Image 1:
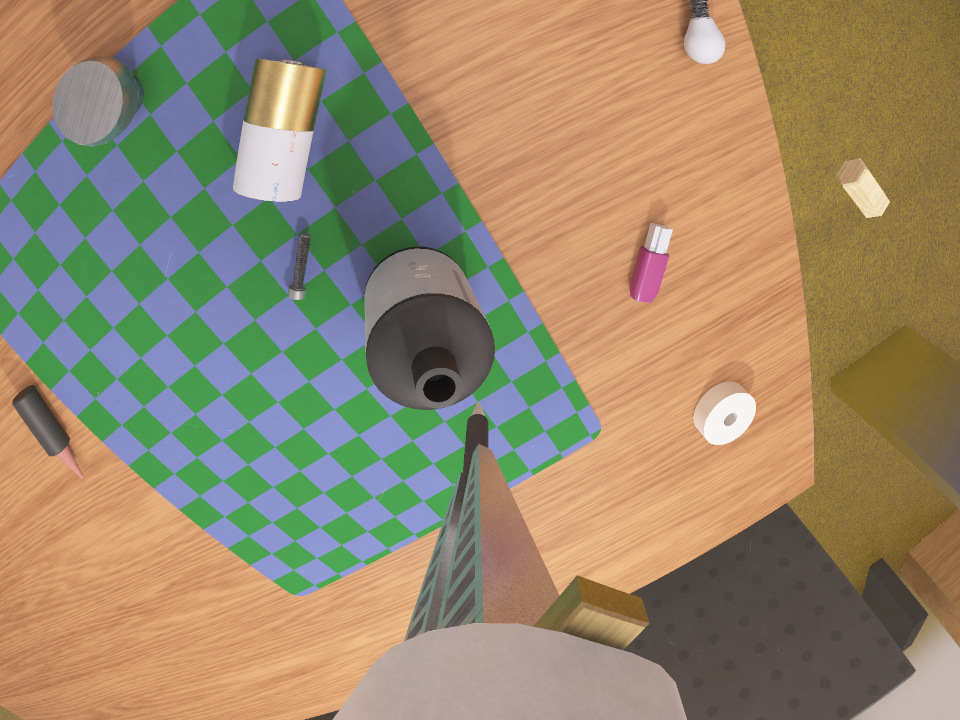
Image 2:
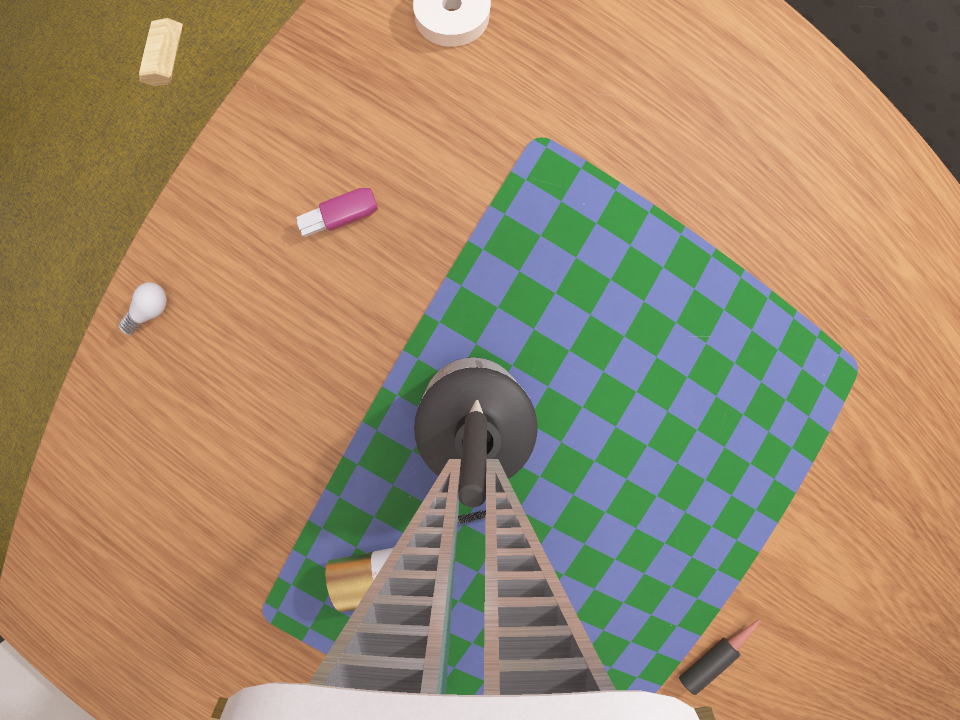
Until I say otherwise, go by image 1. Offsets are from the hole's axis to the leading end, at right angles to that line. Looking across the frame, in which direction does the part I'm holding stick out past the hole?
To the right.
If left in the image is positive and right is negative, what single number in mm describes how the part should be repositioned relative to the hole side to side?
+13 mm
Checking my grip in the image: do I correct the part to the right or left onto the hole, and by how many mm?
Left, 13 mm
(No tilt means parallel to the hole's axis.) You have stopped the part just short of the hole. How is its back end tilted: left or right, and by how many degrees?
Left, 10°
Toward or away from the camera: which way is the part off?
Away from the camera
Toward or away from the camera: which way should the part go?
Toward the camera
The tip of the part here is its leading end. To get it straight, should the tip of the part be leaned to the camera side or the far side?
Lean it 13° to the camera side.
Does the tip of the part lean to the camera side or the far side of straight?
It leans to the far side, by 13°.
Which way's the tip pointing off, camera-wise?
Away from the camera.
